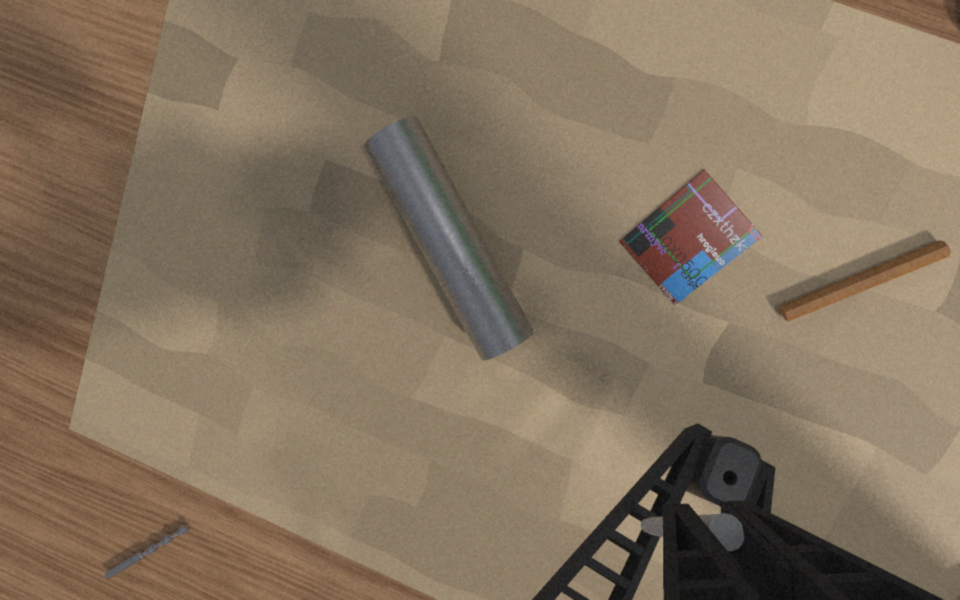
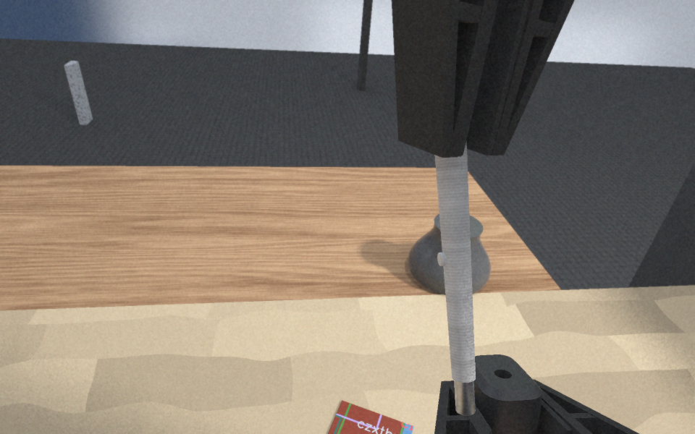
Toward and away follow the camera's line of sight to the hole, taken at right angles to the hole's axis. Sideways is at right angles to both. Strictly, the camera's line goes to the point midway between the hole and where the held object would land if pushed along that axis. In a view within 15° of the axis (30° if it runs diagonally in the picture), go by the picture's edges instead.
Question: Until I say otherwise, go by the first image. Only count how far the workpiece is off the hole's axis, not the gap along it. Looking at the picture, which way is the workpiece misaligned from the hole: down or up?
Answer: Down
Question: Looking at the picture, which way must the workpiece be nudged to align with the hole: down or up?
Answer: Up
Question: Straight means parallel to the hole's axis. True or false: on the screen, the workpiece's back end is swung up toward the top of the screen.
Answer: True
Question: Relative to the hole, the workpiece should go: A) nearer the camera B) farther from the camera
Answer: B
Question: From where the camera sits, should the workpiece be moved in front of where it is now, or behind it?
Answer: behind
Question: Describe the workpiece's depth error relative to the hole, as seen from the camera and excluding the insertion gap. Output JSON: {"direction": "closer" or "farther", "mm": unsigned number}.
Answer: {"direction": "closer", "mm": 18.6}
